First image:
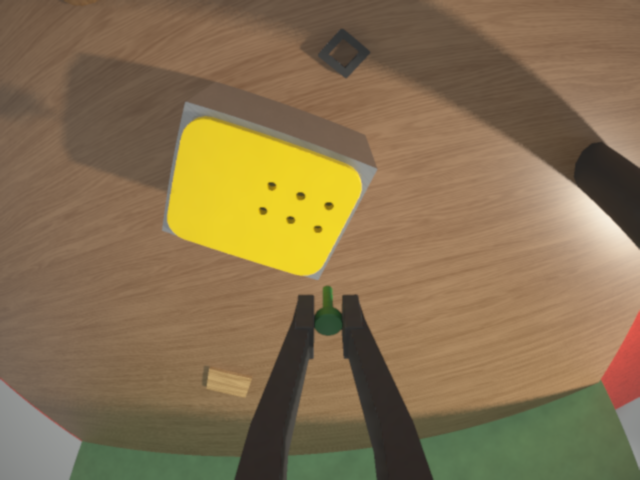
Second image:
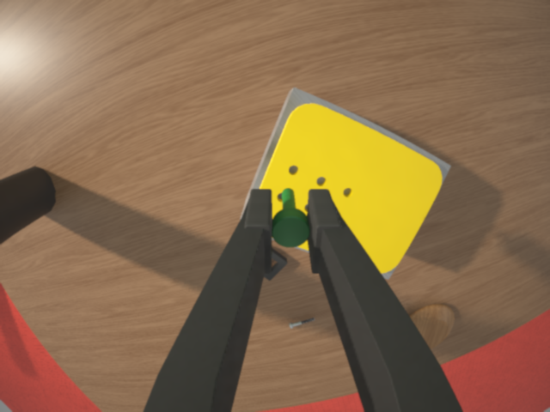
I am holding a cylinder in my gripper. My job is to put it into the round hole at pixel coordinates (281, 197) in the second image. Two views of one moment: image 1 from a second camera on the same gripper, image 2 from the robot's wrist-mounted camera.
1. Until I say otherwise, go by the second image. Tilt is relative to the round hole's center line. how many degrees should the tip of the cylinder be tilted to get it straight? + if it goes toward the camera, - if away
-10°

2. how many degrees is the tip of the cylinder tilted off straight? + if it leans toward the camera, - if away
+10°

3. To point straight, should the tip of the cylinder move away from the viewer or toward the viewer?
away

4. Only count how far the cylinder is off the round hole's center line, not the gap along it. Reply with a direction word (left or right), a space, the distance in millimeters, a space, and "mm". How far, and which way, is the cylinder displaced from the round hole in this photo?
right 3.7 mm

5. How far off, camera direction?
21.4 mm too close to the camera.

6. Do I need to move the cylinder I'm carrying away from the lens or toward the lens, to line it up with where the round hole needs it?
I need to move it away from the lens.
